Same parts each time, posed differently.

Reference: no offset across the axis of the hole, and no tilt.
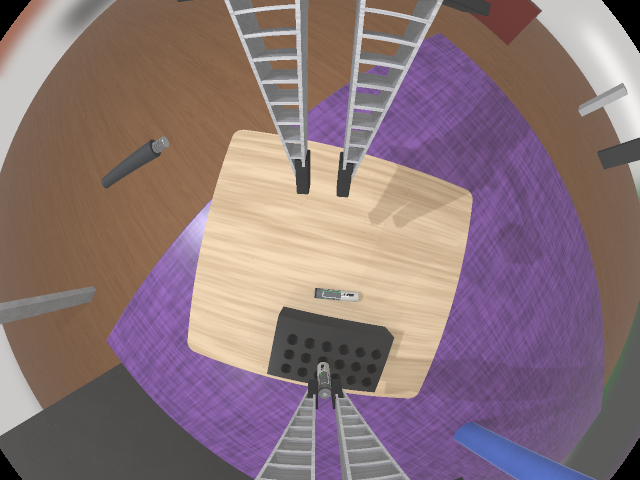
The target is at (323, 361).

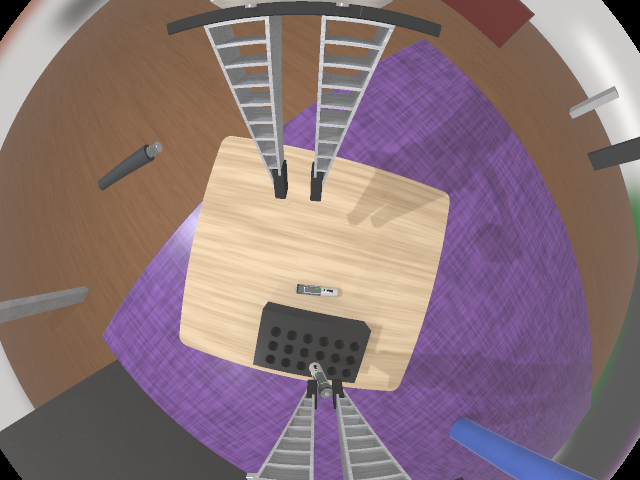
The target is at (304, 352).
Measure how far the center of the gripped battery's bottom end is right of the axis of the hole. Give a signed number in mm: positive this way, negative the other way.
9.4
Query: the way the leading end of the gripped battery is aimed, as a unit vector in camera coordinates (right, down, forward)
[-0.21, 0.00, 0.98]

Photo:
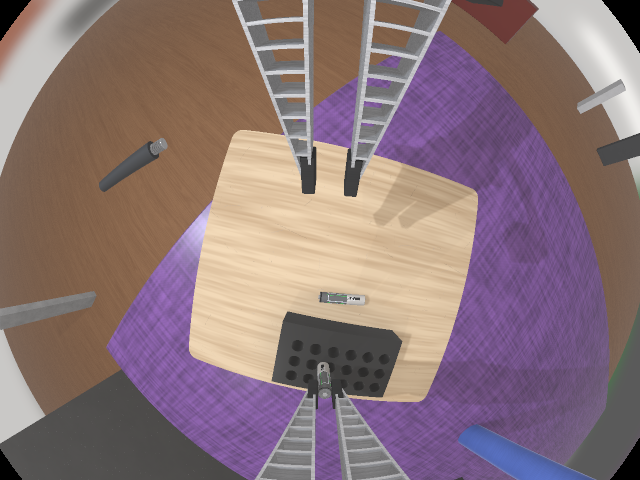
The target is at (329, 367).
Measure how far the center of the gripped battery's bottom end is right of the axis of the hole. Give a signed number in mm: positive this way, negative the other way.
-5.5
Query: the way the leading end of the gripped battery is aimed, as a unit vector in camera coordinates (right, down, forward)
[0.00, 0.00, 1.00]

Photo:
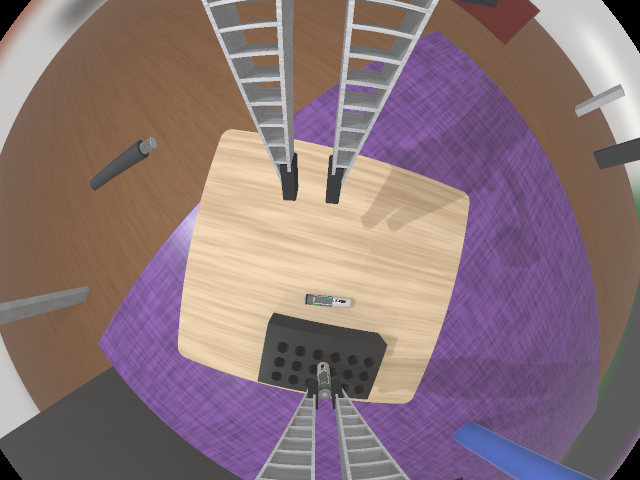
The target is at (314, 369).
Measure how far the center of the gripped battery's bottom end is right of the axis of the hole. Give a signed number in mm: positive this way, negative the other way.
8.5
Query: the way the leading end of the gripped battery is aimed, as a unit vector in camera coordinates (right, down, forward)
[0.00, 0.00, 1.00]
